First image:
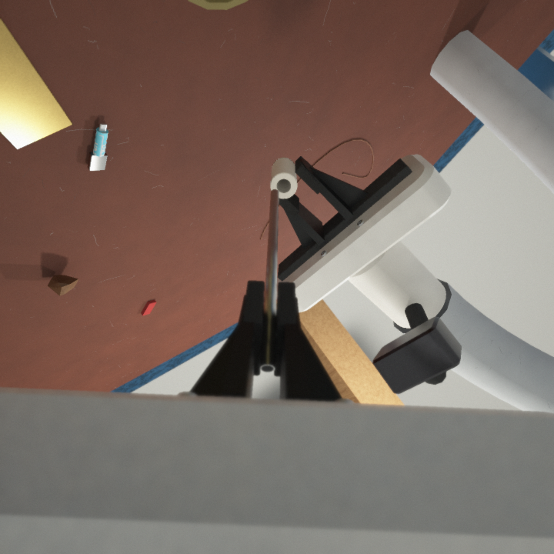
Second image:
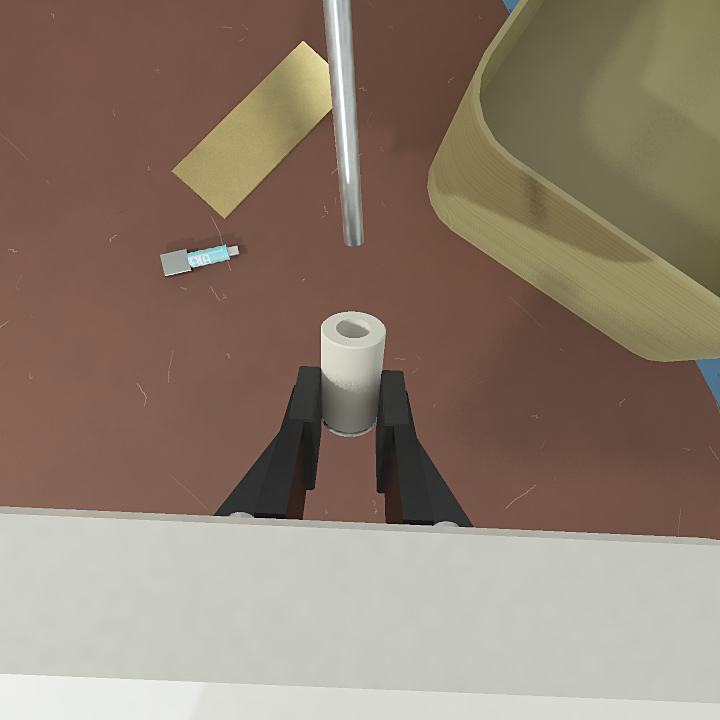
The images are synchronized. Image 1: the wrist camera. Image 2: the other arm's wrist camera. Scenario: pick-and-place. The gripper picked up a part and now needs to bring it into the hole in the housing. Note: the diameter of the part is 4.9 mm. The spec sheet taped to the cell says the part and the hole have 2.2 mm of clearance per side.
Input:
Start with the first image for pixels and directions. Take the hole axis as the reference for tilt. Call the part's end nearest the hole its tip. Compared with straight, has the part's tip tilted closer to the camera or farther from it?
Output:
Closer to the camera.

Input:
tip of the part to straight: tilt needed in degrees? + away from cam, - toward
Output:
+8°

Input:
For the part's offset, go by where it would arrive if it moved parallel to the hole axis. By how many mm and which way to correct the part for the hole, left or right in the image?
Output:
5.4 mm right

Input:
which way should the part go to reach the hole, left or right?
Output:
right

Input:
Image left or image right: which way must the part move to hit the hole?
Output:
Image right

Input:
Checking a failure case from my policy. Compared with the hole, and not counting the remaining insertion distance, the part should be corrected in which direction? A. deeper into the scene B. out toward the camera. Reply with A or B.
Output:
A
